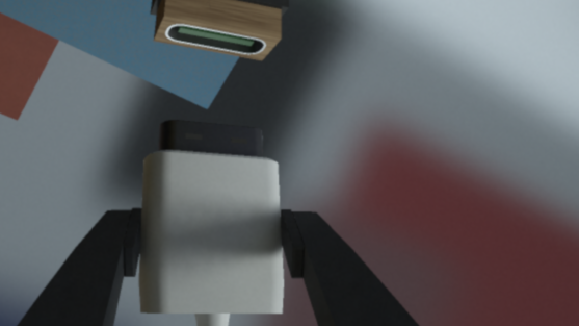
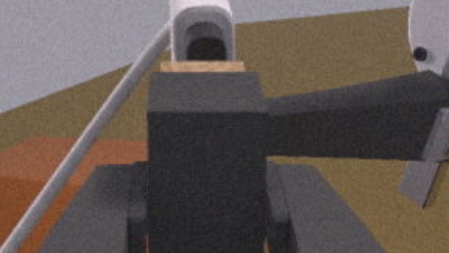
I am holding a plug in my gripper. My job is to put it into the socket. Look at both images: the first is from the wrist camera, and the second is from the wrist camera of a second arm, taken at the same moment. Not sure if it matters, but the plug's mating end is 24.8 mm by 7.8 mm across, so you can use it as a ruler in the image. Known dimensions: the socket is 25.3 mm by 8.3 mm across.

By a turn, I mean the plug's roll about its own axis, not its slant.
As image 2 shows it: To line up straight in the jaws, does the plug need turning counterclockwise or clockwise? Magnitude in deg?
16.7° clockwise

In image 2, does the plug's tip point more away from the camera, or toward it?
Toward

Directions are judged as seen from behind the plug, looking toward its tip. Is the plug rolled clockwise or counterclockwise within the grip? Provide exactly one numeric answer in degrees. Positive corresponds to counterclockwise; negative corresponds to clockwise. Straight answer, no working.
-16.7
